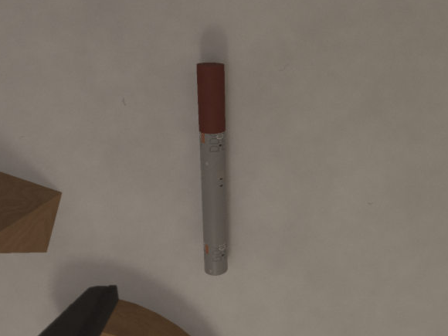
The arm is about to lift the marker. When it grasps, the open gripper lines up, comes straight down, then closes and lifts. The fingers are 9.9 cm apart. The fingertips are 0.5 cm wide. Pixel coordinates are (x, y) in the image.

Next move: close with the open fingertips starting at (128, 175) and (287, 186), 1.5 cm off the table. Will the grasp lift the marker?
No.
